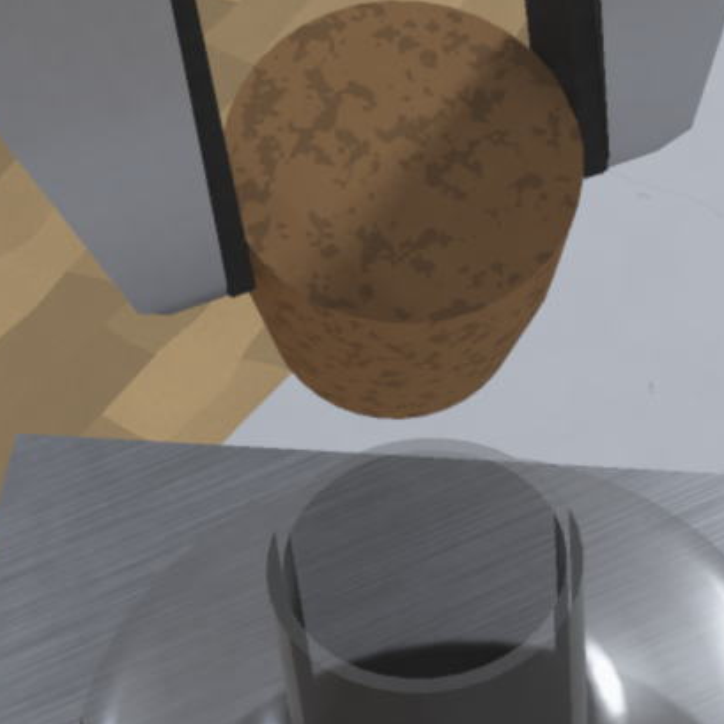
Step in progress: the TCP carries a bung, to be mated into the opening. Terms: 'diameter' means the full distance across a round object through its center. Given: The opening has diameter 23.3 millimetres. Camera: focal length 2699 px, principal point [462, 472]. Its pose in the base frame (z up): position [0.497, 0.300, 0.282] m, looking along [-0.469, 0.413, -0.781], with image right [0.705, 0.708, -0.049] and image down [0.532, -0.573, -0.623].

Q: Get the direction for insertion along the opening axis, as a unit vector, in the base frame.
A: [0.00, 0.00, -1.00]

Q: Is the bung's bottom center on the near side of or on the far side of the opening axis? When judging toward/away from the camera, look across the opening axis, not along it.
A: Far side

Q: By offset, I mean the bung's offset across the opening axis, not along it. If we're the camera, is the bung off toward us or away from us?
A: away from us

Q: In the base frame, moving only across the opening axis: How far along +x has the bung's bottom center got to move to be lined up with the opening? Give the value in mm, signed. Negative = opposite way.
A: 1.2

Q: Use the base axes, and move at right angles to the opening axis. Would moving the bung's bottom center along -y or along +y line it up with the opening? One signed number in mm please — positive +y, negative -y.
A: -0.5

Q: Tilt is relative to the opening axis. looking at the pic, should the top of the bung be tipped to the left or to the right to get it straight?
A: left

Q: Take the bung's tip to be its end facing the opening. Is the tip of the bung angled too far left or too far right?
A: Too far left

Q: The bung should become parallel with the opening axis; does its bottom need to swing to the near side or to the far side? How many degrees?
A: Near side, 18 deg

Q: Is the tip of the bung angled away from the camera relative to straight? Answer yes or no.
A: yes
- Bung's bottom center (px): [393, 302]
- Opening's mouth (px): [424, 560]
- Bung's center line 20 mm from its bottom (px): [401, 175]
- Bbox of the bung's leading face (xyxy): [266, 188, 519, 419]
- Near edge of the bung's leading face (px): [402, 419]
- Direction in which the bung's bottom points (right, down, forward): [-0.05, 0.36, 0.93]
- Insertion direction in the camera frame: [0.05, 0.62, 0.78]
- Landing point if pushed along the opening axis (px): [418, 549]
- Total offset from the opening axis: 1.3 mm
